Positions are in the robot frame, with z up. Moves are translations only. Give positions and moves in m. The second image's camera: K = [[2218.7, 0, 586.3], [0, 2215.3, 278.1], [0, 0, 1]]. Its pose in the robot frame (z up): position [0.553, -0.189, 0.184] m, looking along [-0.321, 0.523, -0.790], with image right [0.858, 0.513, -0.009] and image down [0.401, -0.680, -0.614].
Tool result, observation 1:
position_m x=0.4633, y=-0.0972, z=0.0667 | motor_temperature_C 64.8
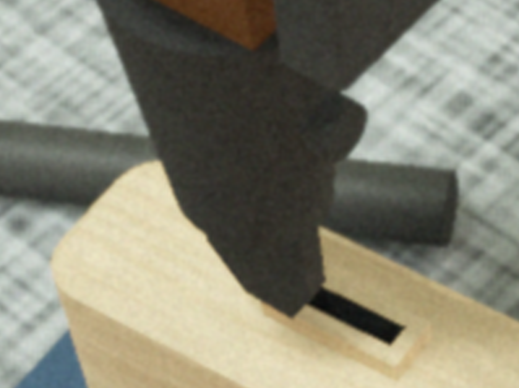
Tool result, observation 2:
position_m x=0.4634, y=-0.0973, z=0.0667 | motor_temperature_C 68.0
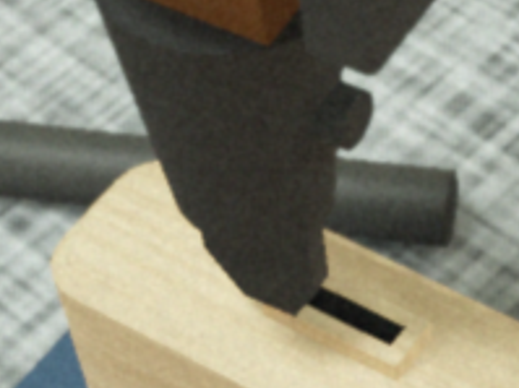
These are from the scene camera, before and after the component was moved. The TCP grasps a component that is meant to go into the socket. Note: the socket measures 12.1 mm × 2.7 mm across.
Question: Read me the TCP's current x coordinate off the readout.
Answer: 0.4634
